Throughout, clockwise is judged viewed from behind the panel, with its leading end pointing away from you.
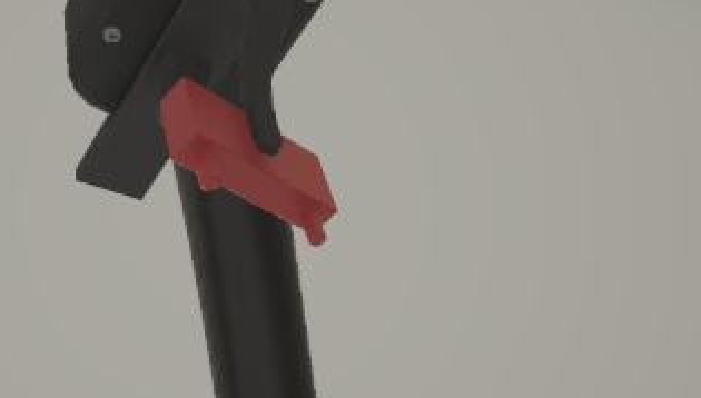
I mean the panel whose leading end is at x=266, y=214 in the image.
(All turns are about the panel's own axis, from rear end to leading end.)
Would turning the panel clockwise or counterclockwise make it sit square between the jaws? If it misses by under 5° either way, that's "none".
Clockwise

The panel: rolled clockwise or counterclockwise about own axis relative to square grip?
Counterclockwise
